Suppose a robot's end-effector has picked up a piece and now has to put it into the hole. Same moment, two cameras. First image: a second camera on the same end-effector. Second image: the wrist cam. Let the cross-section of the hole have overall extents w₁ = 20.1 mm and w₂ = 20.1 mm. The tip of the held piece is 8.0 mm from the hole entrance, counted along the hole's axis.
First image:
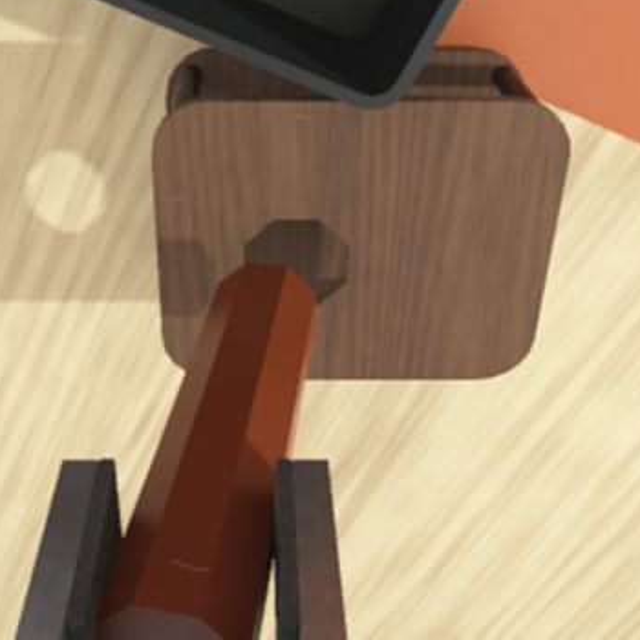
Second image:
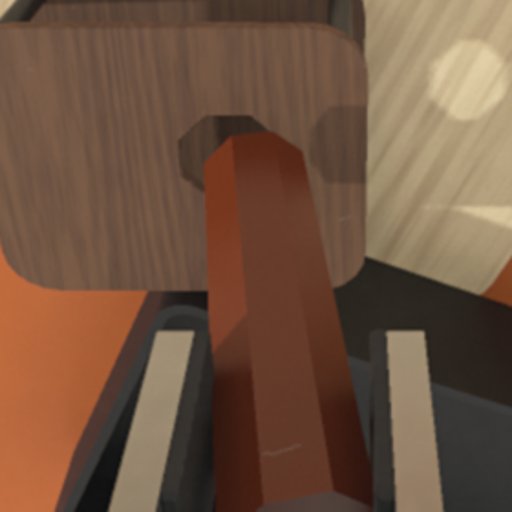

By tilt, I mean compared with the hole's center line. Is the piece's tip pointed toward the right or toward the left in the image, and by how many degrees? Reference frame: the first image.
Toward the right, 11°

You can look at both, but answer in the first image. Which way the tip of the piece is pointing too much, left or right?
It points too much to the right.

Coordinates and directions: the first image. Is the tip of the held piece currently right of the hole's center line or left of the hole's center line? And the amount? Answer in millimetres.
6 mm left

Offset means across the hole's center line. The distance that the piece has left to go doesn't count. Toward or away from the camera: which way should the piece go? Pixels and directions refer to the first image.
Toward the camera

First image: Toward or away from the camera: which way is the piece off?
Away from the camera

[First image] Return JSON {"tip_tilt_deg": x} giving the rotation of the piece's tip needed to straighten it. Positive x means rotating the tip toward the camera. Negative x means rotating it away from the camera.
{"tip_tilt_deg": 2}

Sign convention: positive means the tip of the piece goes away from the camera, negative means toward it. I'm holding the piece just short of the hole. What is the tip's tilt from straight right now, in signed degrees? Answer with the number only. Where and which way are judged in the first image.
2

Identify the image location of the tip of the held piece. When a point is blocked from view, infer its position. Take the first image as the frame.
[266, 304]

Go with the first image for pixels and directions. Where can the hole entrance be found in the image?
[294, 264]

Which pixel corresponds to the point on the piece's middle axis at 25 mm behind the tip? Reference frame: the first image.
[239, 405]

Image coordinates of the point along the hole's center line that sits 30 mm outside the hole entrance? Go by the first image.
[304, 380]

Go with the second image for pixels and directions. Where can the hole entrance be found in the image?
[231, 159]

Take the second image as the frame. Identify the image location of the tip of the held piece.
[254, 173]

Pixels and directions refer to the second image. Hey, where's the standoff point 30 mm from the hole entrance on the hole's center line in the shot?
[206, 278]

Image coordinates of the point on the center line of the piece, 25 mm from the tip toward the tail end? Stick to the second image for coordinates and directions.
[267, 278]

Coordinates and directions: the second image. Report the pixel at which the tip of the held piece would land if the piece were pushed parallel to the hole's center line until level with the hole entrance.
[259, 146]

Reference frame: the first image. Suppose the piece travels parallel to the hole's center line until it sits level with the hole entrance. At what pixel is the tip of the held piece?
[265, 277]

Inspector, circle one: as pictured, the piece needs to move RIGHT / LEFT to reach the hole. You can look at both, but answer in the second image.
Left

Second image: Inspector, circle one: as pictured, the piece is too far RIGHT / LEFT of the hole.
Right
